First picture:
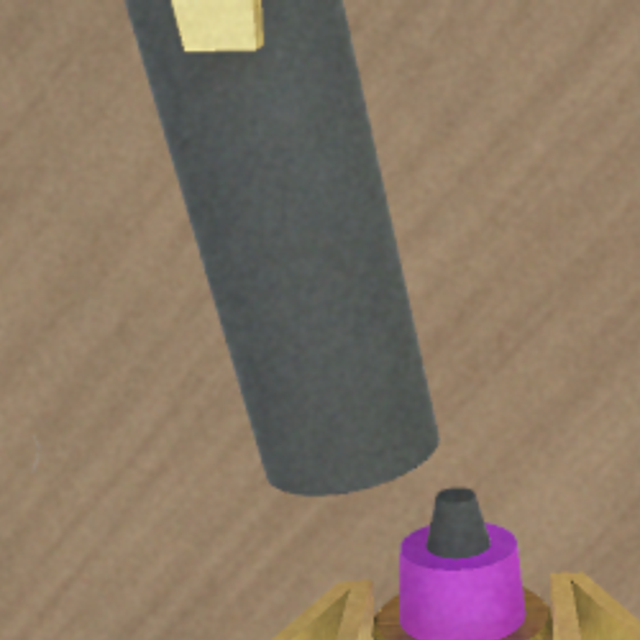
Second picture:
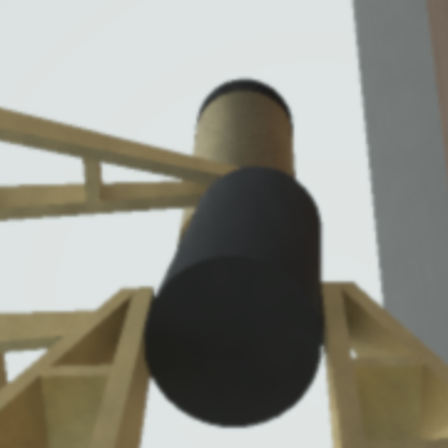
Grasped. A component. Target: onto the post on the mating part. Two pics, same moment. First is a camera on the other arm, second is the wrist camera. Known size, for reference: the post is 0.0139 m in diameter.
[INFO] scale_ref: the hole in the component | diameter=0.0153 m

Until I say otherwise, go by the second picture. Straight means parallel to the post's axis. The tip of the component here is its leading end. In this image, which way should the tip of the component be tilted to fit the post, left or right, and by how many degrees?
Left, 3 degrees
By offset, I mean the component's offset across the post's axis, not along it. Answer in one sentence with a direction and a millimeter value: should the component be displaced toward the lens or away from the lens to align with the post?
It should be displaced 11 mm away from the lens.
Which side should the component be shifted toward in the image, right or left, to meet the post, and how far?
Left, 3 mm
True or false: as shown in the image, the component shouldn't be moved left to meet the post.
False
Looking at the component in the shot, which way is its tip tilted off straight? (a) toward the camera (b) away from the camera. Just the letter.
b
